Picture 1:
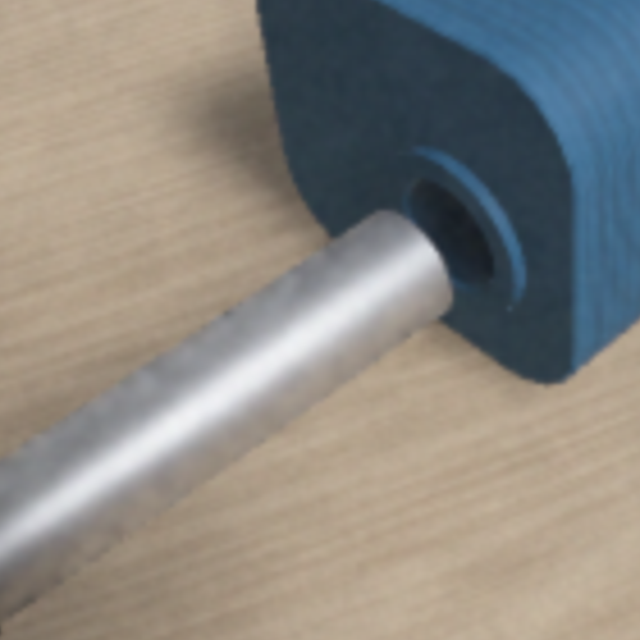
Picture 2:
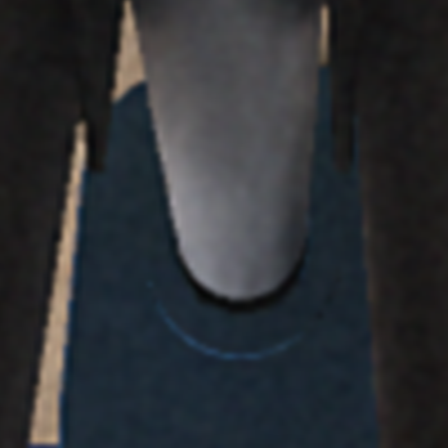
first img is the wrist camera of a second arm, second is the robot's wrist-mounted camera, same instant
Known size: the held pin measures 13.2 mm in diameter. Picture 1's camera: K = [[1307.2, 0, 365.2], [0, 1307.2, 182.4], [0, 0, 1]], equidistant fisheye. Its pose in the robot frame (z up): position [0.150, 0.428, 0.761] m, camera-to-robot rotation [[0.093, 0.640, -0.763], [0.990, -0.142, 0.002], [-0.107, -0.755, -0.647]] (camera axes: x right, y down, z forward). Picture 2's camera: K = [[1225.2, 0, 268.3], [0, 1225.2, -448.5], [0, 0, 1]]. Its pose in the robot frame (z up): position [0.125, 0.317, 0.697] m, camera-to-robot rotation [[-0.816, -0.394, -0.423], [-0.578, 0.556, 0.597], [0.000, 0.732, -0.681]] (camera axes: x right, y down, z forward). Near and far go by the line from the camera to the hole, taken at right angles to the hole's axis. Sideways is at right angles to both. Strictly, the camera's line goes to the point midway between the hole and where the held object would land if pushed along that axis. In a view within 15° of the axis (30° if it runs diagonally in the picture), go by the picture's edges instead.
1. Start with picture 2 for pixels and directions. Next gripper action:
It's lined up and straight, so guide it straight in.
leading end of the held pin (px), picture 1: (409, 262)
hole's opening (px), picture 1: (447, 237)
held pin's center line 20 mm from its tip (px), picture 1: (265, 362)
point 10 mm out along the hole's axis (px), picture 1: (379, 284)
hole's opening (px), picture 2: (242, 238)
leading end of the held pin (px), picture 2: (242, 223)
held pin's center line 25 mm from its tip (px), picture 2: (237, 144)
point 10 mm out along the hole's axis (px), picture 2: (241, 210)
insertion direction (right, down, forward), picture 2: [0.00, 0.68, 0.73]
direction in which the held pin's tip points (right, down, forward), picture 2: [0.00, 0.68, 0.73]
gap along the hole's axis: 6 mm
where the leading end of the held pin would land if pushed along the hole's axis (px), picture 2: (242, 238)
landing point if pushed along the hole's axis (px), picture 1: (447, 236)
